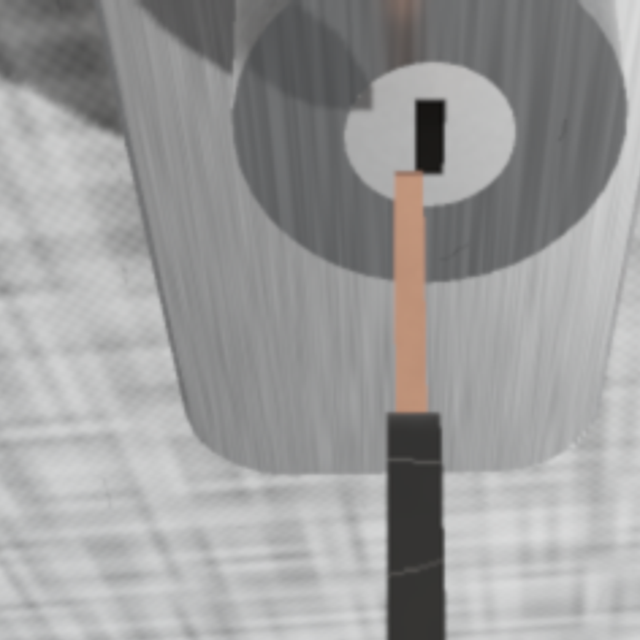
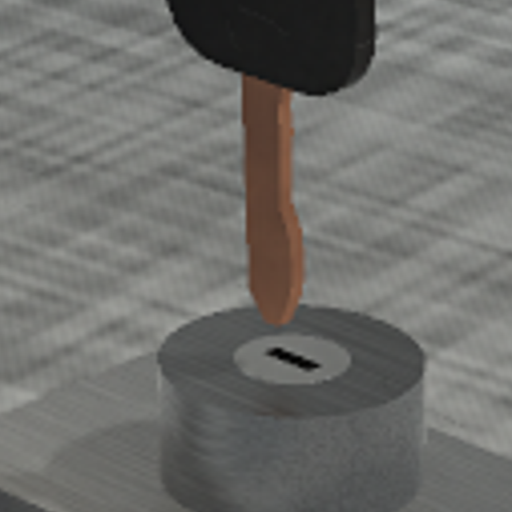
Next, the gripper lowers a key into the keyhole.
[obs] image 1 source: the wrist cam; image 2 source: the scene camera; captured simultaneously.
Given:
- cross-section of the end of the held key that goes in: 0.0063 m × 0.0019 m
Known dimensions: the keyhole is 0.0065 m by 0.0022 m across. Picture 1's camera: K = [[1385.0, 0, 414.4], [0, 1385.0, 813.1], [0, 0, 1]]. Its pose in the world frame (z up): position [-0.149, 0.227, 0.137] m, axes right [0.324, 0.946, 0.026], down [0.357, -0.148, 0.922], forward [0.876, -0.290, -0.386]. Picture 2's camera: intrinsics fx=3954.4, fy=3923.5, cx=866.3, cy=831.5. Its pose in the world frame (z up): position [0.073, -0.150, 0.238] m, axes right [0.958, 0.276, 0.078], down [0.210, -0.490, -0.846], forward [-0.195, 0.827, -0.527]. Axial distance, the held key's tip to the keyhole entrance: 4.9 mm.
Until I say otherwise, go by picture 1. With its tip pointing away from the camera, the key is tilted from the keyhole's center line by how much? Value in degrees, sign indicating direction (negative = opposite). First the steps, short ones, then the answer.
Tip at x=408, y=182
30 mm back along its center line: x=411, y=538
If it were straight, that would be at x=419, y=544
The difference has a component of 6.1 px toward the camera
At about 9.19 px/mm, that's 6.1 / 9.19 = 0.7 mm
Its back end leans asin(0.7 / 30) = 1° that way, so its tip points away from the camera
Final answer: 1
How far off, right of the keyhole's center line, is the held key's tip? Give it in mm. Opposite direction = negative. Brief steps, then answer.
Tip at x=408, y=182, keyhole at x=429, y=137
Gap along the axis ≈ 4.9 mm
Pushed straight in, it lands at x=406, y=131
Its miss has a component of 23.0 px left
Scale that way ≈ 13.93 px/mm
Offset = 23.0 / 13.93 = 1.7 mm
Final answer: -1.7
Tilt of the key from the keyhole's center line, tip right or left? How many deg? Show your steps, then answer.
Tip at x=408, y=182
30 mm back along its center line: x=411, y=538
If it were straight, that would be at x=419, y=544
The difference has a component of 7.6 px left
At about 16.21 px/mm, that's 7.6 / 16.21 = 0.5 mm
Its back end leans asin(0.5 / 30) = 1° that way, so its tip points right
Final answer: Right, 1 degree
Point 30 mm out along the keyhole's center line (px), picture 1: x=444, y=483
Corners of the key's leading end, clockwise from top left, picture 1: x=394, y=171, x=422, y=171, x=421, y=193, x=394, y=193
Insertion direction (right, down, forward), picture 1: [-0.03, -0.92, 0.39]
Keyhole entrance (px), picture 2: x=292, y=359
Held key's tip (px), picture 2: x=277, y=321
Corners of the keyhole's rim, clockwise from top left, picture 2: x=262, y=353, x=276, y=347, x=322, y=365, x=308, y=371
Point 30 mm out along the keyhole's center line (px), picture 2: x=292, y=95
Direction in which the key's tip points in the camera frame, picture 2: [-0.05, 0.85, 0.53]
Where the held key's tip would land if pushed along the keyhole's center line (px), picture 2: x=277, y=362
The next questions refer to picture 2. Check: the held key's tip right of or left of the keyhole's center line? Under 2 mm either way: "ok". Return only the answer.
ok
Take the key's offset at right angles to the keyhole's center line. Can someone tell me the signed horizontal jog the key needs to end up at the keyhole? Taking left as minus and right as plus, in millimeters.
+1.5 mm
